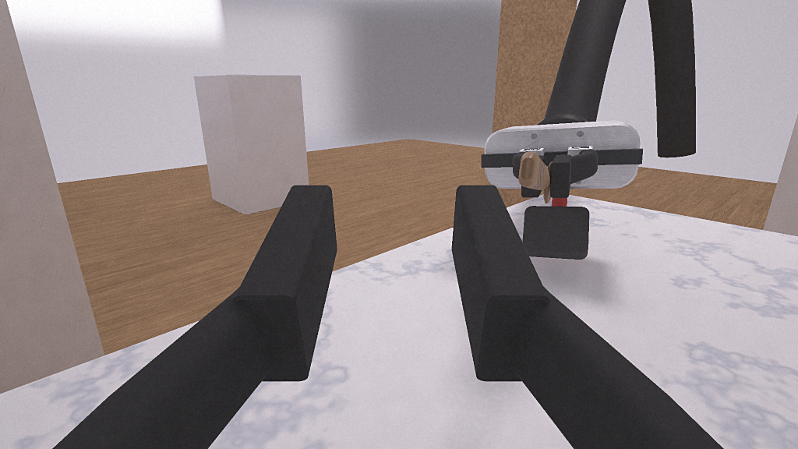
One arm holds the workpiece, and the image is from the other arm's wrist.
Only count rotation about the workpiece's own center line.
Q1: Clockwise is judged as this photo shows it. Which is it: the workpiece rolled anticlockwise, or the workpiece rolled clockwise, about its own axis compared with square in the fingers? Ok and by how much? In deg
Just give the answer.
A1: 5.6° clockwise
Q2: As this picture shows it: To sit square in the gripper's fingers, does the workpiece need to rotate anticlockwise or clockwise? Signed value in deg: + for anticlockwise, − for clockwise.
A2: 5.6
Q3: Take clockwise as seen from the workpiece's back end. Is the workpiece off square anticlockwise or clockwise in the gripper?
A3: anticlockwise
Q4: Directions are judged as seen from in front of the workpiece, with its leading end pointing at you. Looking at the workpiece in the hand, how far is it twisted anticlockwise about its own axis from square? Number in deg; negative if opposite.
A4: -5.6
